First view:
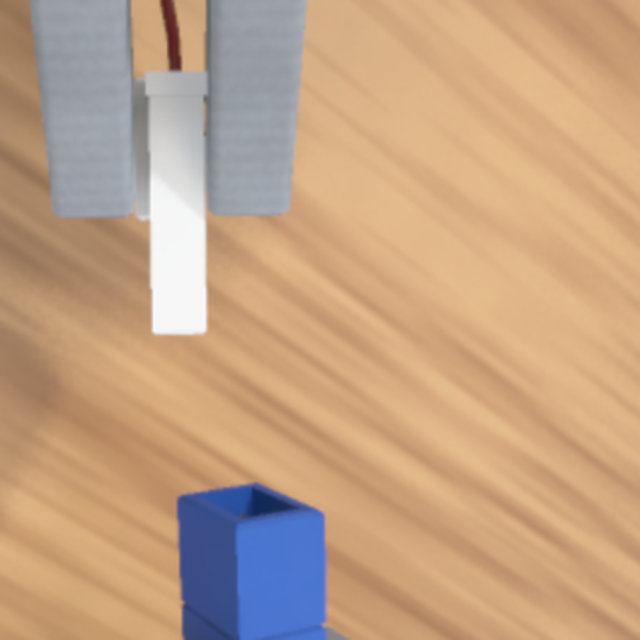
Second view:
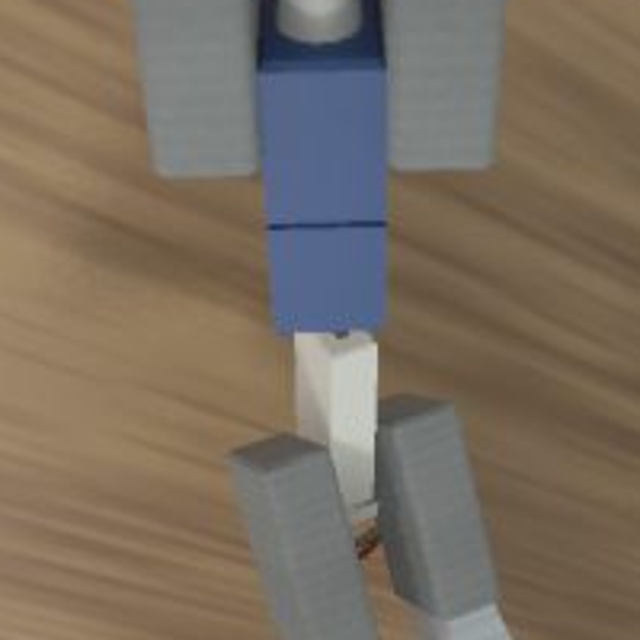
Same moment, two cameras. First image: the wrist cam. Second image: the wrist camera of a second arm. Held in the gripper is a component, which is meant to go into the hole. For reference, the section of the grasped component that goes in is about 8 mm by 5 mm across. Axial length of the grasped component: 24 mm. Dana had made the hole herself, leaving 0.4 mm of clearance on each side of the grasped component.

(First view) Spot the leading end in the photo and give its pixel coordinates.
(179, 329)
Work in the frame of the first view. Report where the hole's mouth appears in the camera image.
(247, 501)
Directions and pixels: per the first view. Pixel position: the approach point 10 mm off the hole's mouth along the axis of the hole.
(244, 393)
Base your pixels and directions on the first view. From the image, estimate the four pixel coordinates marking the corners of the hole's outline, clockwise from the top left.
(198, 495), (252, 486), (300, 508), (243, 518)
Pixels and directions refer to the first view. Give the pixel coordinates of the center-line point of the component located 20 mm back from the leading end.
(176, 119)
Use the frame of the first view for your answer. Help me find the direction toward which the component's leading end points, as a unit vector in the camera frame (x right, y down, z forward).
[0.02, 0.98, 0.19]
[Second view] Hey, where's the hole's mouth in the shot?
(328, 288)
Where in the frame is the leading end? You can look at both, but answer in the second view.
(335, 325)
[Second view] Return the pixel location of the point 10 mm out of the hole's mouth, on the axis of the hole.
(331, 377)
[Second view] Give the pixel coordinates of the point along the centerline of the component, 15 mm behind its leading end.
(335, 436)
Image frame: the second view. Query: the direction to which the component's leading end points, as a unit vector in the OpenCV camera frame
[0.01, -0.72, -0.70]
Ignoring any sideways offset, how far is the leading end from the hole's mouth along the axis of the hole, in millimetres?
14.7 mm
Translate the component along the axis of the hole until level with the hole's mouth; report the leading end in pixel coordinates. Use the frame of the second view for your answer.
(331, 199)
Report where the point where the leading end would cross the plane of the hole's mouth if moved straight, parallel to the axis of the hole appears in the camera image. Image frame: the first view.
(184, 474)
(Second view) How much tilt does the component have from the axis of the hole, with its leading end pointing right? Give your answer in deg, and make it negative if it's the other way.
1
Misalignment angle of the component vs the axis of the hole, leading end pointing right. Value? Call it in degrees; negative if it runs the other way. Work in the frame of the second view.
1
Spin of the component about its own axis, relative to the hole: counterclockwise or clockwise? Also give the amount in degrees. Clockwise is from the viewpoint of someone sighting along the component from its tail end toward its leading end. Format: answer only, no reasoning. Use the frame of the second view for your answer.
Clockwise, 25°
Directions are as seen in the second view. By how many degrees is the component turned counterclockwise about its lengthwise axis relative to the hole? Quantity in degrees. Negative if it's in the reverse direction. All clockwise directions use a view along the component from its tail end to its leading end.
-25
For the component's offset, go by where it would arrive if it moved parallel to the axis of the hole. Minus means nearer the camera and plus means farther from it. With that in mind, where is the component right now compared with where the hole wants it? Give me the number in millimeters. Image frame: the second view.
+12.2 mm
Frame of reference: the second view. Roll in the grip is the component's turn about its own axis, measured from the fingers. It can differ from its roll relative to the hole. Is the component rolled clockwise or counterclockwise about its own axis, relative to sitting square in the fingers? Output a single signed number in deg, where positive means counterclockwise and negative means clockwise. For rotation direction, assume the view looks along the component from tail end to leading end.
0
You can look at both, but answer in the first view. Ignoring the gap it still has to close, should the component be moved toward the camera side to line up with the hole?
Yes
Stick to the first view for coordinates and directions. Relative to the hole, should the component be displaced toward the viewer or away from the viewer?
Toward the viewer
